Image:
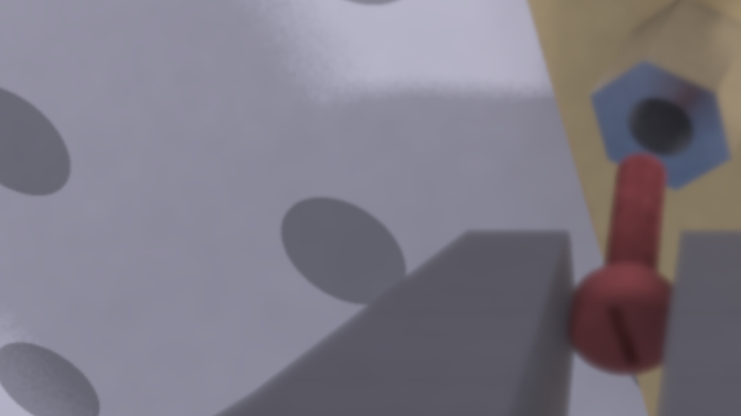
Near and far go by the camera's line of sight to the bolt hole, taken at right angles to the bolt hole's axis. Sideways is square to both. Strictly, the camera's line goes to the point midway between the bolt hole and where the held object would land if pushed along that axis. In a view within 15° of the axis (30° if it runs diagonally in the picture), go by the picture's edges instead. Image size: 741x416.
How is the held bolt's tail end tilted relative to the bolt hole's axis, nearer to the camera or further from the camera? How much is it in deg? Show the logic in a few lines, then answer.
Tip at (641, 173)
10 mm back along its center line: (633, 249)
If it were straight, that would be at (598, 251)
The difference has a component of 14.7 px nearer to the camera
At about 10.15 px/mm, that's 14.7 / 10.15 = 1.4 mm
Its tail end leans asin(1.4 / 10) = 8° that way, so its tip points further from the camera
Answer: nearer, 8°

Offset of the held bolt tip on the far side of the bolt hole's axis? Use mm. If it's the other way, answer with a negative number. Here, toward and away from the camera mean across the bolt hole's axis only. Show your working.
Tip at (641, 173), bolt hole at (660, 127)
Gap along the axis ≈ 4.8 mm
Pushed straight in, it lands at (660, 139)
Its miss has a component of 11.1 px further from the camera
Scale that way ≈ 9.87 px/mm
Offset = 11.1 / 9.87 = 1.1 mm
Answer: 1.1

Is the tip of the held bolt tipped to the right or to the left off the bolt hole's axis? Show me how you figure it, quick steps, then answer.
Tip at (641, 173)
10 mm back along its center line: (633, 249)
If it were straight, that would be at (598, 251)
The difference has a component of 29.2 px to the right
At about 13.88 px/mm, that's 29.2 / 13.88 = 2.1 mm
Its tail end leans asin(2.1 / 10) = 12° that way, so its tip points to the left
Answer: left
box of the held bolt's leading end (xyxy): [615, 151, 667, 194]
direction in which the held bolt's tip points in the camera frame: [0.00, -0.58, 0.82]
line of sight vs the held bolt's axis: 34°
